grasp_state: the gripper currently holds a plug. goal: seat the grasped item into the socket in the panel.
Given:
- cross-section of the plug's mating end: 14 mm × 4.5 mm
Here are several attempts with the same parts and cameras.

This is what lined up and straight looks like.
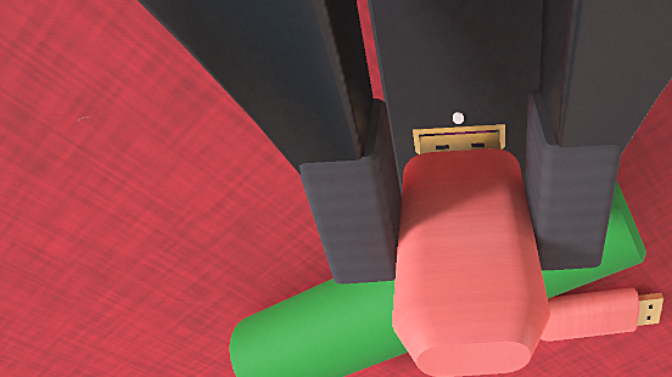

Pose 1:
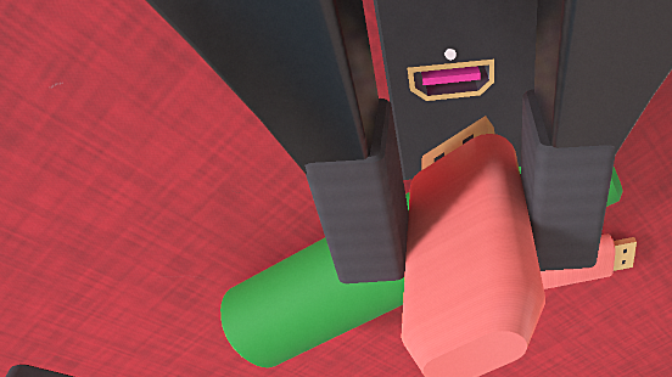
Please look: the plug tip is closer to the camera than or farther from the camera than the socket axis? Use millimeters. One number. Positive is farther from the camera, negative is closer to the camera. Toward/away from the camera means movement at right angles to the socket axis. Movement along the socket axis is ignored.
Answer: 5
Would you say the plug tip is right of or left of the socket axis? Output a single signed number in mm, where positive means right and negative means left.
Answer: -2
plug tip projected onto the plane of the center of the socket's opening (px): x=451, y=108

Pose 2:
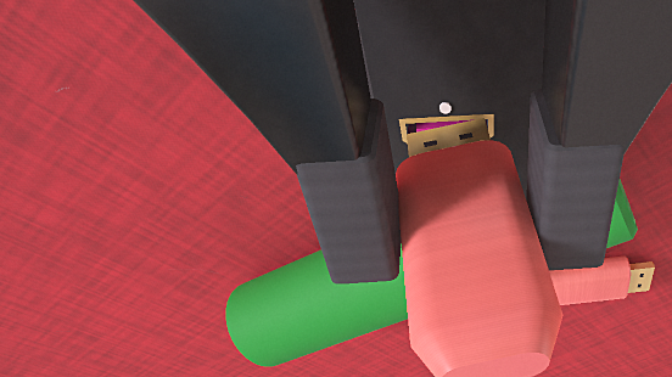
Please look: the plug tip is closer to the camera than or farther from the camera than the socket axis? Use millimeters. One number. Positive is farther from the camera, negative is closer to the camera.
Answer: 0
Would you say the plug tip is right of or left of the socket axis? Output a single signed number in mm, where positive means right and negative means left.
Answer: 0
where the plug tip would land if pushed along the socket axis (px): x=447, y=132

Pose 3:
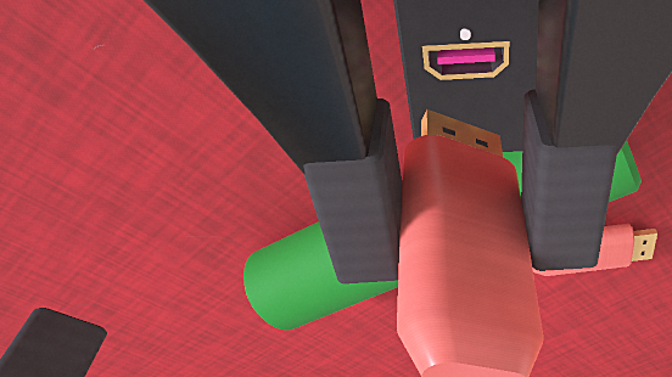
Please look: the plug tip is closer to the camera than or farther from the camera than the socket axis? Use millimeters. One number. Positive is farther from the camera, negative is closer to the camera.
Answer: 4
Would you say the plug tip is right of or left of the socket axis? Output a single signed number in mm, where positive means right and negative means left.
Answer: -2
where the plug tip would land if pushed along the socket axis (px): x=455, y=81
